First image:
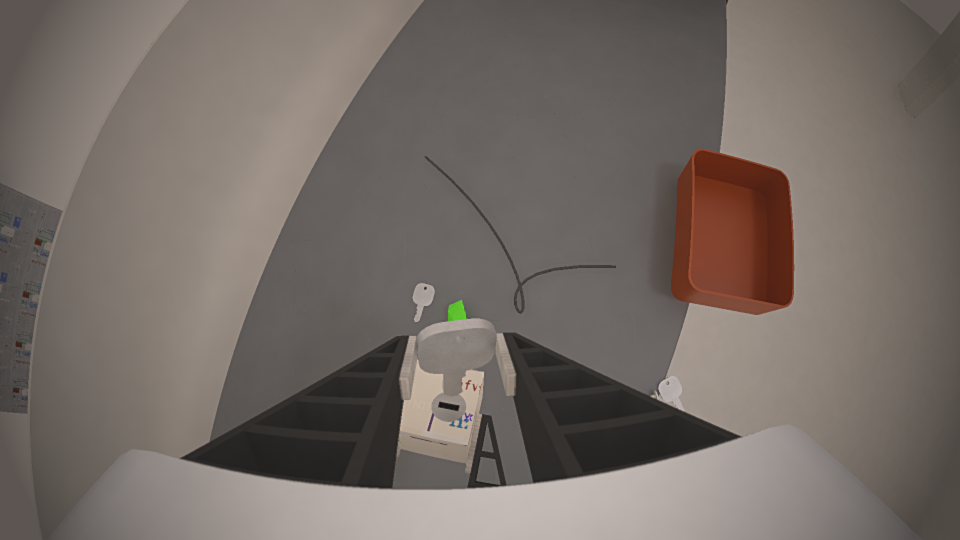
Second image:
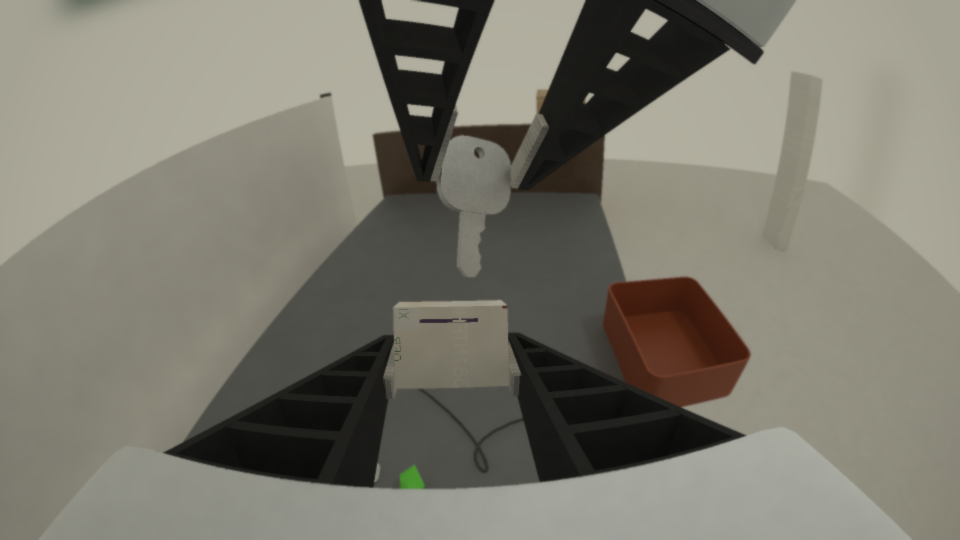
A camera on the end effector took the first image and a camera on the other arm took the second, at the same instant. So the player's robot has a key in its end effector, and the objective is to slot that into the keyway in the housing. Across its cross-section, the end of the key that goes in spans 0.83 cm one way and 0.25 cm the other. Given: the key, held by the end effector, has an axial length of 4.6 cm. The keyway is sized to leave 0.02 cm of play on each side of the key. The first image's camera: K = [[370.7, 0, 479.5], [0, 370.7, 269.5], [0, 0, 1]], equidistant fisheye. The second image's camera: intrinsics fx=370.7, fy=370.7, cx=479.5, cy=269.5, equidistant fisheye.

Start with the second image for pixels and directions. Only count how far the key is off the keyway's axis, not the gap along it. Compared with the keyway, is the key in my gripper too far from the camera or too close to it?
It's too far from the camera.
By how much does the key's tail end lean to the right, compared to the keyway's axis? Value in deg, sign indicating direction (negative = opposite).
4
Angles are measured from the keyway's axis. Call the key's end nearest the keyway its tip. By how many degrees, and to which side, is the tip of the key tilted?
4° to the left
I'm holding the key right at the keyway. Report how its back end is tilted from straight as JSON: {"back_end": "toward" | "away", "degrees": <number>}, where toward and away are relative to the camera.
{"back_end": "toward", "degrees": 3}
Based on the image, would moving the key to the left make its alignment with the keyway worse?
No
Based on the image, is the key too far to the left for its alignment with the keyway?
No
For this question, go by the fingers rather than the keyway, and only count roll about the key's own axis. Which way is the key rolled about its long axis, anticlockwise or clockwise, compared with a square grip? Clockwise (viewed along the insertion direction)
anticlockwise
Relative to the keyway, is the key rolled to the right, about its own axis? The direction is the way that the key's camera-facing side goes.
yes
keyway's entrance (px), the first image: (448, 406)
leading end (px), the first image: (453, 393)
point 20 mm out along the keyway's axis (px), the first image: (446, 380)
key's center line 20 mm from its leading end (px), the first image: (455, 368)
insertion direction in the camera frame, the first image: [-0.03, 0.76, 0.65]
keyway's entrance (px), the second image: (465, 301)
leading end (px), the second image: (469, 276)
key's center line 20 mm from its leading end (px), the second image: (473, 214)
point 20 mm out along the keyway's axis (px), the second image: (463, 237)
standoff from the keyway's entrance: 8 mm
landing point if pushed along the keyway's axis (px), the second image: (470, 301)
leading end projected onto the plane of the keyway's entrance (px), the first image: (454, 402)
